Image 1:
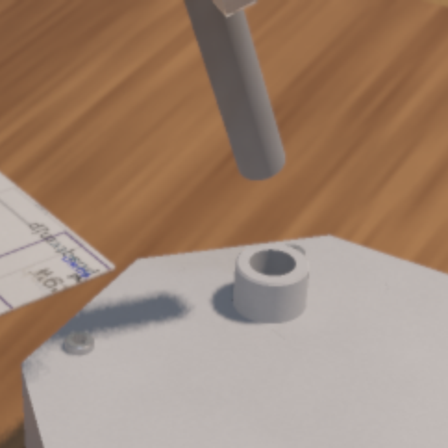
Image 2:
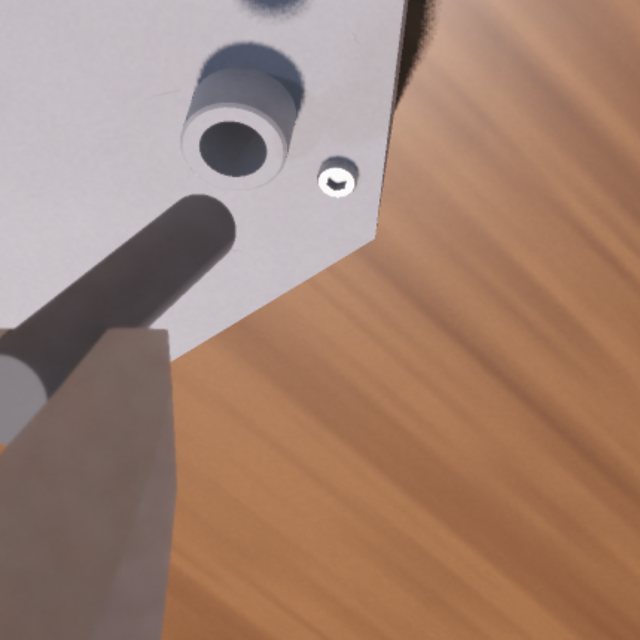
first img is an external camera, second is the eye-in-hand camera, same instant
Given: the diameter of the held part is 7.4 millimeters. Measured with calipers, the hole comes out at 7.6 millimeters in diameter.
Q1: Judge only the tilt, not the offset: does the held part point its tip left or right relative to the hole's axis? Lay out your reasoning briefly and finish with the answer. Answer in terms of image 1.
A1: Tip at (261, 162)
20 mm back along its center line: (232, 65)
If it were straight, that would be at (270, 40)
The difference has a component of 35.6 px left
At about 6.98 px/mm, that's 35.6 / 6.98 = 5.1 mm
Its rear end leans asin(5.1 / 20) = 15° that way, so its tip points right
So: Right
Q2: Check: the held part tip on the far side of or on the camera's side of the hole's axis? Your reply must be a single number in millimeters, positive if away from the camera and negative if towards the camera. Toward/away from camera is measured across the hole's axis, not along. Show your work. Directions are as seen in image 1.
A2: Image 1: tip at (261, 162), hole at (272, 262)
Image 2: tip at (201, 228), hole at (233, 149)
Let g be the gap along the axis, d the offset away from image 1's camera, and s the offset to the right in image 1
s ≈ -2.8 mm
In image 1 it looks 15.0 mm out along the axis: 0.83 g + 0.56 d = 15.0
In image 2 it looks -0.9 mm across the axis (right is positive): 0.99 d - 0.16 s = -0.9
Solving: g = 19.0 mm, d = -1.4 mm
So: -1.4
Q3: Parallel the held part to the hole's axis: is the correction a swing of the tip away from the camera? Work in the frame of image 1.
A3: No
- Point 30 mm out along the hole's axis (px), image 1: (285, 93)
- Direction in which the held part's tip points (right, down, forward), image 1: [0.27, 0.54, 0.79]
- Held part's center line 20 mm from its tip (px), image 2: (130, 289)
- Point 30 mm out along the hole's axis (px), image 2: (184, 321)
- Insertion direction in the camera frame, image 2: [0.00, -0.56, 0.83]
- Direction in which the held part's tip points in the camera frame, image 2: [0.12, -0.23, 0.97]
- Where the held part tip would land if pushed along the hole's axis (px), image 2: (230, 126)
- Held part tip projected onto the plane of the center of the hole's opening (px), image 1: (254, 266)
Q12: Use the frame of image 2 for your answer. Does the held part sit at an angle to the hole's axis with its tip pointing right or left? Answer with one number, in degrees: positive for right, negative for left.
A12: +13
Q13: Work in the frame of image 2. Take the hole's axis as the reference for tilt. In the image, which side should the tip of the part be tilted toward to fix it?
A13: Left
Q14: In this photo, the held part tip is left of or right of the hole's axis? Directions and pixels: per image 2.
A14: Left
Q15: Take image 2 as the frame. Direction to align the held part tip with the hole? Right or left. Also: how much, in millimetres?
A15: 0.9 mm right
